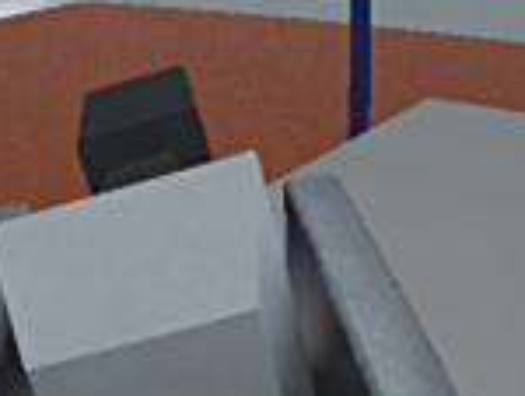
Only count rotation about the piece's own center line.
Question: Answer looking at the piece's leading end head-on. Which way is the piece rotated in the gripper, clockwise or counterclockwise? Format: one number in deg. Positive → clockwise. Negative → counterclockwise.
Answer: 10.9
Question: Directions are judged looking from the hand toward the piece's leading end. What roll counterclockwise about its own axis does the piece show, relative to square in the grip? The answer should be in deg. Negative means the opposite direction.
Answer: 10.9
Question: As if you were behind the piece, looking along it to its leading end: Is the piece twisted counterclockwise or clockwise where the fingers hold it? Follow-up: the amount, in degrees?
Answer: 10.9° counterclockwise
